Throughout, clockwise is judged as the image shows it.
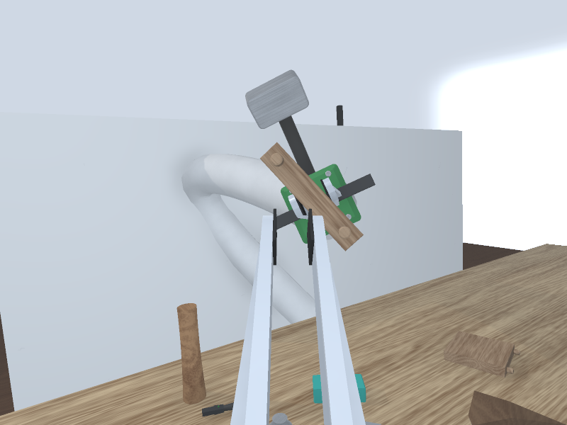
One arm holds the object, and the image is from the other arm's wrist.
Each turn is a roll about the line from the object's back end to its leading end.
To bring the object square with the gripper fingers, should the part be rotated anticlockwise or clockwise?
Clockwise
